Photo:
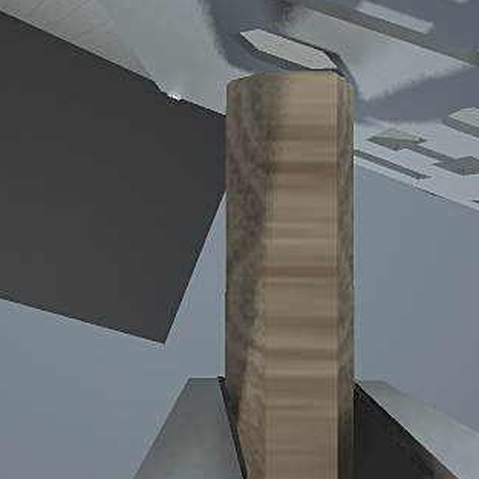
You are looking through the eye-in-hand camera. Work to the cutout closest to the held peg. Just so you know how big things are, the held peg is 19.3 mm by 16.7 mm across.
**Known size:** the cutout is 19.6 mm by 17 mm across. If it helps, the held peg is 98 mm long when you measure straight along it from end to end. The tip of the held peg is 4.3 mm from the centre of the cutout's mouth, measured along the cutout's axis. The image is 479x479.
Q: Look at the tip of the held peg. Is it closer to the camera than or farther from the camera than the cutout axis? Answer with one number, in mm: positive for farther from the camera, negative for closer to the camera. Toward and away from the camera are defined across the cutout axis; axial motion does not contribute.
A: -3.1

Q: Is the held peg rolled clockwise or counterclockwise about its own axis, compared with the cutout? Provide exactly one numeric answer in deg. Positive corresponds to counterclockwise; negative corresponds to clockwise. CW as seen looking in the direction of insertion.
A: -7

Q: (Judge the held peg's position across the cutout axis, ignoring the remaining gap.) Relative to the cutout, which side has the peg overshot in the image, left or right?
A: Right

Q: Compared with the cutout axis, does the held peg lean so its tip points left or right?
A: left

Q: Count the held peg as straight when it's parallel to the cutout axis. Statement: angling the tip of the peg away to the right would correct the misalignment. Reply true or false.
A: true

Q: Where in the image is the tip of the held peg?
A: (289, 80)

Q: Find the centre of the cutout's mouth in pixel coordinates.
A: (286, 55)

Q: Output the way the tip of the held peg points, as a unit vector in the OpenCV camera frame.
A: [0.01, -1.00, 0.04]

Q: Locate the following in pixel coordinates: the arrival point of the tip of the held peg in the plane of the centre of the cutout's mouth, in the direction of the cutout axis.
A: (299, 54)
